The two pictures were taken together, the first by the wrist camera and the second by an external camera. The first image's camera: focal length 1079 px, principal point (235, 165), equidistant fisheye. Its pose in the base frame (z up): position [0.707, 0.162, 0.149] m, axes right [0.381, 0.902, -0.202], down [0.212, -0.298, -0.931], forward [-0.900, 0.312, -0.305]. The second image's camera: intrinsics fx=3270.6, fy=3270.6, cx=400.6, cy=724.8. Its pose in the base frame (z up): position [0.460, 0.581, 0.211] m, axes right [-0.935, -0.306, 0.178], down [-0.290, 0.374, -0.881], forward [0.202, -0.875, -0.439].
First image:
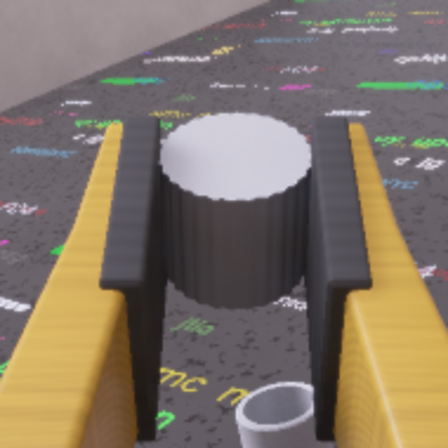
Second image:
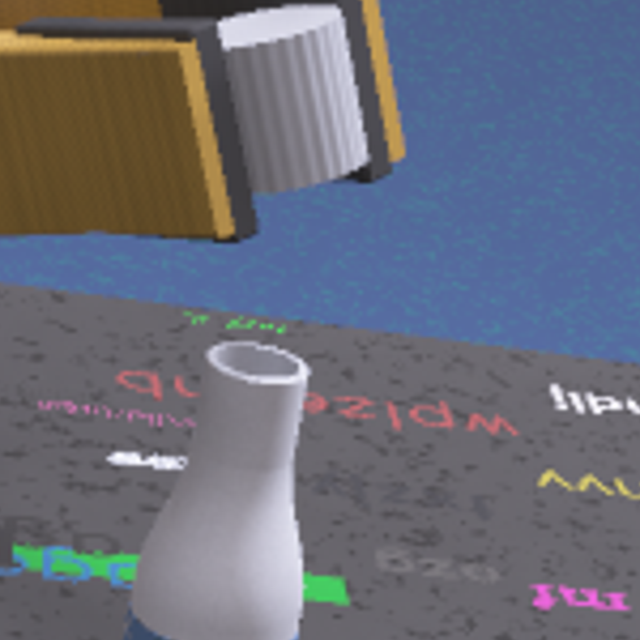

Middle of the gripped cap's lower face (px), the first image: (235, 261)
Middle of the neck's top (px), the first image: (278, 404)
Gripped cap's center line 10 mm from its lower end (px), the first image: (235, 204)
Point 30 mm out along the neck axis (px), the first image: (237, 221)
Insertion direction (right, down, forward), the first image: [0.20, 0.93, 0.30]
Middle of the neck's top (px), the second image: (257, 361)
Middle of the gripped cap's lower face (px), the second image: (289, 171)
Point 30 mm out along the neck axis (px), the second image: (296, 134)
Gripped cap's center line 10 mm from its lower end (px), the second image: (274, 92)
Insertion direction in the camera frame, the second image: [-0.18, 0.88, 0.44]
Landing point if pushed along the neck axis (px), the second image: (257, 356)
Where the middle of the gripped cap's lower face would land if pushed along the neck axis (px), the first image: (269, 410)

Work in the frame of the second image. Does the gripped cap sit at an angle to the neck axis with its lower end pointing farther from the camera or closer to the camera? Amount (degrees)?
2° closer

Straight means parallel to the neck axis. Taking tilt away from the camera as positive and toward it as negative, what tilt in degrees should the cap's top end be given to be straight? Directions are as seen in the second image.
-2°

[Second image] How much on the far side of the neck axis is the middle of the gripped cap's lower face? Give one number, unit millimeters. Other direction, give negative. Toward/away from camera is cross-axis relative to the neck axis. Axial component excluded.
1.9

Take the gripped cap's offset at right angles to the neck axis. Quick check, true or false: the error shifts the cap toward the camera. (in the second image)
False

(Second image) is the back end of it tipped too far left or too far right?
left

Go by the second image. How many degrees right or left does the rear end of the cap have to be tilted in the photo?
20° right.

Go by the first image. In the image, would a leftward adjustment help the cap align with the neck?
No

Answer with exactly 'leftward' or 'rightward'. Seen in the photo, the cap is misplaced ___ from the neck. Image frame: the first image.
leftward

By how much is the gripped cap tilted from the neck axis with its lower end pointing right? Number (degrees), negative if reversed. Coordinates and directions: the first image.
-10

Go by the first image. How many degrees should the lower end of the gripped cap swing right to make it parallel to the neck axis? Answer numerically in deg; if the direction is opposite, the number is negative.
10
